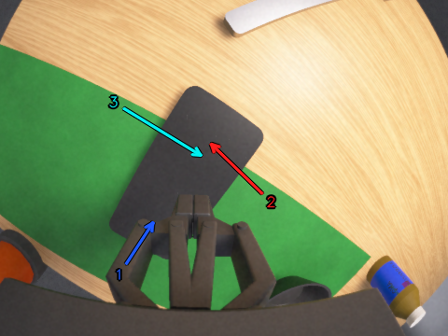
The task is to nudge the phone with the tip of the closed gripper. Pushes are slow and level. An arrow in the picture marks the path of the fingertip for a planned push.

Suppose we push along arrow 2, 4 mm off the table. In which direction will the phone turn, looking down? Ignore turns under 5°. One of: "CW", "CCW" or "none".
CCW
